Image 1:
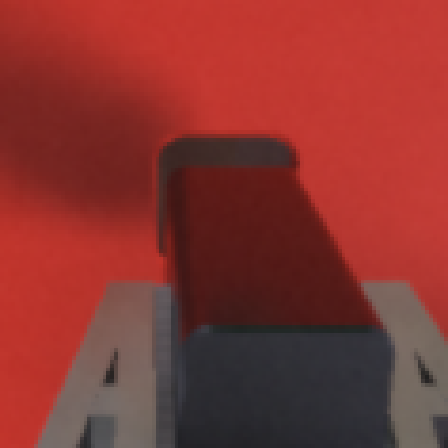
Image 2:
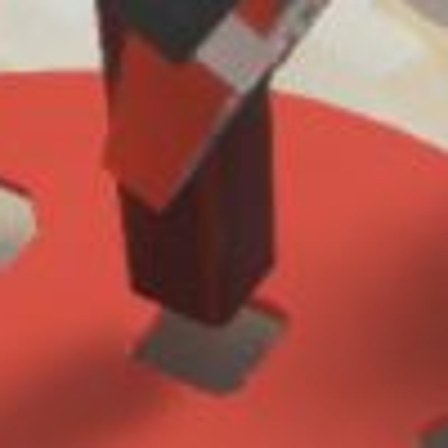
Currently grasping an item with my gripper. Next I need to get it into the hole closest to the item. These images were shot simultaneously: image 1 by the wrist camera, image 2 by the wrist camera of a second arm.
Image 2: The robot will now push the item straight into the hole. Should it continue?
Yes. It's lined up and straight, so guide it straight in.

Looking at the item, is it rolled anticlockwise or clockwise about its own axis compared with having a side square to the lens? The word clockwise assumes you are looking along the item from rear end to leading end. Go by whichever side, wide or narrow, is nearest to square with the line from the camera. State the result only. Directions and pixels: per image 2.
clockwise
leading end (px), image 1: [231, 232]
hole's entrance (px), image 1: [224, 205]
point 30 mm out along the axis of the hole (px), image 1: [244, 282]
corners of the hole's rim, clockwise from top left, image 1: [157, 138], [294, 138], [286, 269], [157, 269]
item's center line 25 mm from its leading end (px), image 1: [251, 306]
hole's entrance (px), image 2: [207, 333]
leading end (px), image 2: [202, 274]
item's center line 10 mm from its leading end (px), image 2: [198, 220]
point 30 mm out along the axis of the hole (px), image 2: [195, 175]
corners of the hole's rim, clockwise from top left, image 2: [188, 269], [292, 315], [227, 399], [121, 351]
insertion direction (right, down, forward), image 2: [0.04, 0.51, 0.86]
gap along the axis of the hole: 1.19 cm
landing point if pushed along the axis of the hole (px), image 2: [207, 333]
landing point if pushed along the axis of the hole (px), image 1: [224, 205]
